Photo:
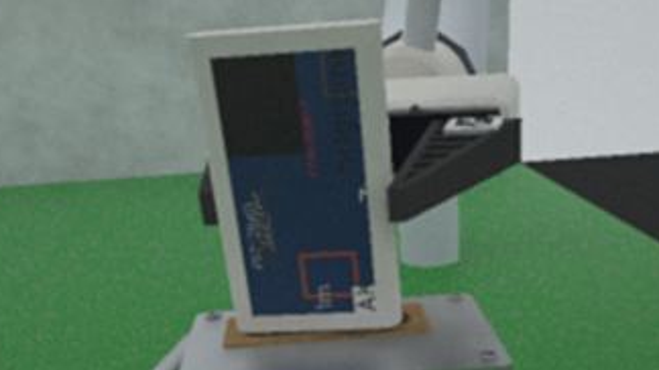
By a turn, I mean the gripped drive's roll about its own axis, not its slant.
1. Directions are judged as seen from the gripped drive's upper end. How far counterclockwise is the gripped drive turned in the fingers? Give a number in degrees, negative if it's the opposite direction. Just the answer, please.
7.1

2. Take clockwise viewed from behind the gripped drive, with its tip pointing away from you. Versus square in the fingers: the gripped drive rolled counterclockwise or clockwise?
Counterclockwise

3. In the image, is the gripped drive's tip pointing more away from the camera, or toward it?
Away
